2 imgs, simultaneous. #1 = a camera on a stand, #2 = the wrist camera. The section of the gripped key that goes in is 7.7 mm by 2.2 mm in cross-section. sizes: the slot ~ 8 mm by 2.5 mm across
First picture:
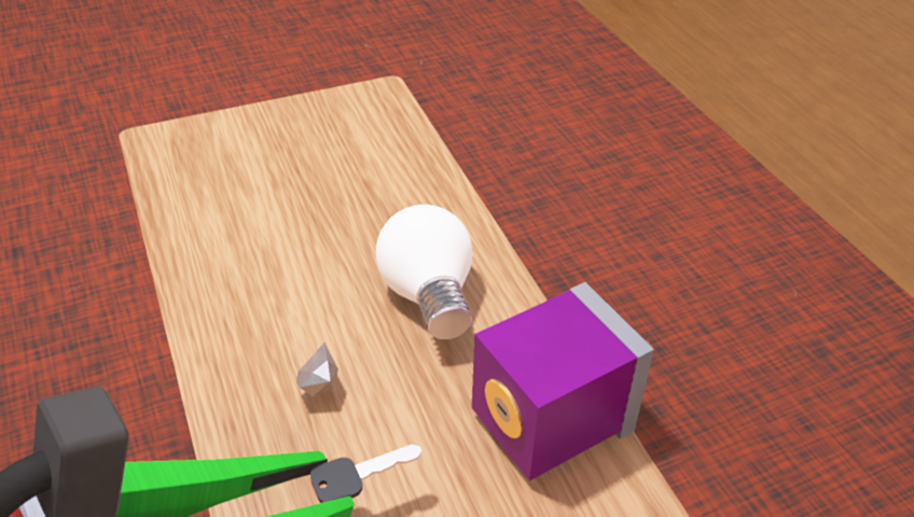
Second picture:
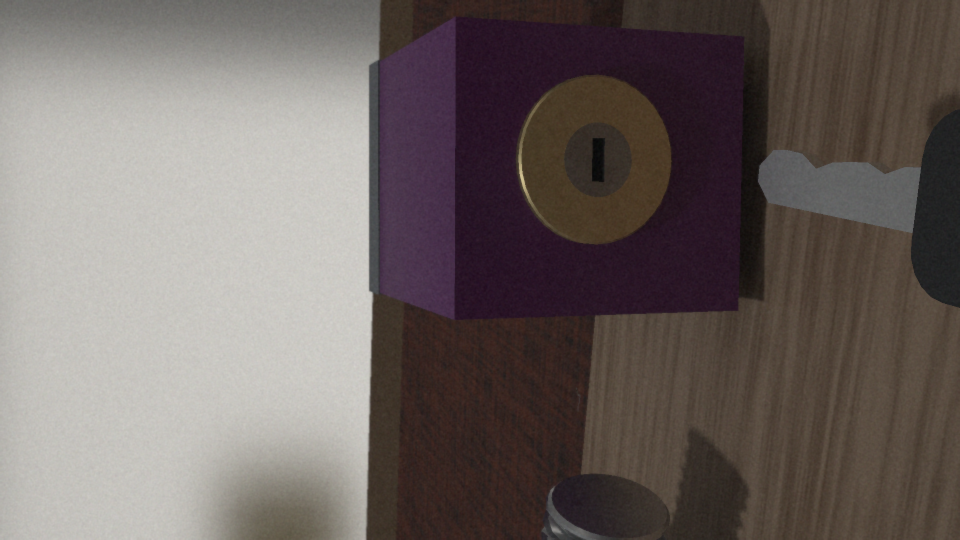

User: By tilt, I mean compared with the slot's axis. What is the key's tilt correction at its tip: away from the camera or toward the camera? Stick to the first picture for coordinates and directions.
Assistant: The tip needs 4.1° away from the camera.
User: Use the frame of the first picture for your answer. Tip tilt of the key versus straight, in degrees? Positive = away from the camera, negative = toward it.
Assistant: -4.1°
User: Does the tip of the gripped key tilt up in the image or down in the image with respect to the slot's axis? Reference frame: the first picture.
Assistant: Down
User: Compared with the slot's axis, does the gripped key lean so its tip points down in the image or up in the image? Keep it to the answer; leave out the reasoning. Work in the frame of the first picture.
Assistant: Down
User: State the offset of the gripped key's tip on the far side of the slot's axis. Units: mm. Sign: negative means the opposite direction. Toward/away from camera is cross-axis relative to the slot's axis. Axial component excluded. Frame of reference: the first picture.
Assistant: 6.7
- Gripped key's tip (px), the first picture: (420, 449)
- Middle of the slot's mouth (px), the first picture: (502, 409)
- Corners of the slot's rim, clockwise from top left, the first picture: (497, 402), (506, 413), (506, 416), (497, 405)
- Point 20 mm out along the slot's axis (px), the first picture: (467, 426)
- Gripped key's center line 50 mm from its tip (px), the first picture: (321, 486)
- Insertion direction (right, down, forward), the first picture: [0.85, -0.35, 0.40]
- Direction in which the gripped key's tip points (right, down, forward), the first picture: [0.91, -0.28, 0.31]
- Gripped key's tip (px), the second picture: (765, 173)
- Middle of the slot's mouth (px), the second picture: (598, 159)
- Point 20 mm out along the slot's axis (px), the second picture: (650, 154)
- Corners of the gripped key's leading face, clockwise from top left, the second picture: (759, 165), (772, 165), (770, 181), (757, 181)
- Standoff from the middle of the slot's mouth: 44.2 mm
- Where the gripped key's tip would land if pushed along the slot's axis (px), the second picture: (625, 180)
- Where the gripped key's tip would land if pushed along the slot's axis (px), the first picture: (497, 411)
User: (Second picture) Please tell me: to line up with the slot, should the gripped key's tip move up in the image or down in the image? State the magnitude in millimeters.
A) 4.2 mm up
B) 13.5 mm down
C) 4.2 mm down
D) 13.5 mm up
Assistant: A
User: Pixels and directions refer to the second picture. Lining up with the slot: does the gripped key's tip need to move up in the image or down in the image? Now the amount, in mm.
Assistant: Up, 4.2 mm
